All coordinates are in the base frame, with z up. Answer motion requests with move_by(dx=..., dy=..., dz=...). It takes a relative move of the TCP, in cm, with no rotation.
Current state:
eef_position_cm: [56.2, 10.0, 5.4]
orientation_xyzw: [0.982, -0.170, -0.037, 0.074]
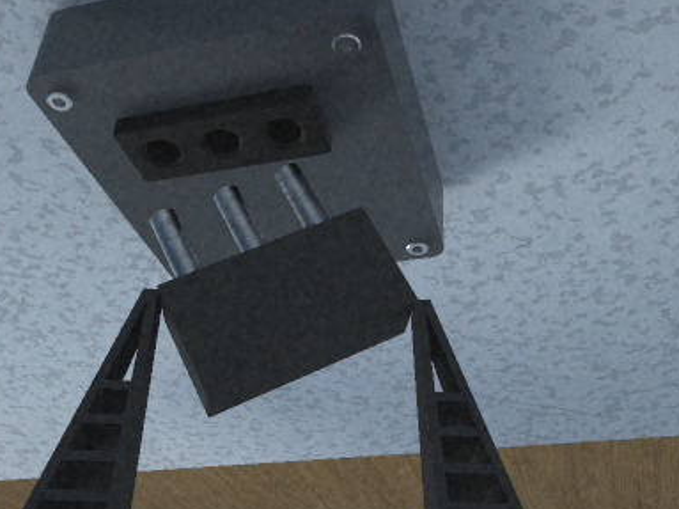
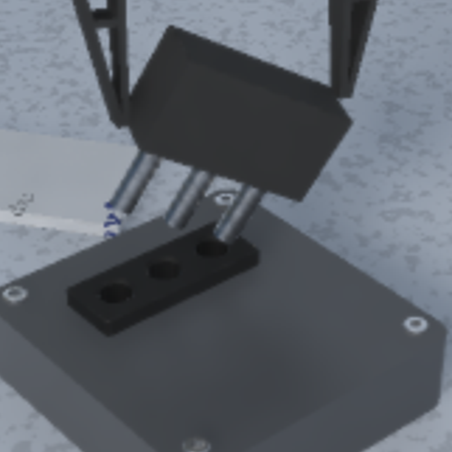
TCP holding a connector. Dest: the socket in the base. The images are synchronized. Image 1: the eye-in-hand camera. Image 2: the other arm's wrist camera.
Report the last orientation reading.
[0.982, -0.170, -0.037, 0.074]

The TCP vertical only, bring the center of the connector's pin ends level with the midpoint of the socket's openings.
move_by(dx=0.0, dy=0.0, dz=-1.1)
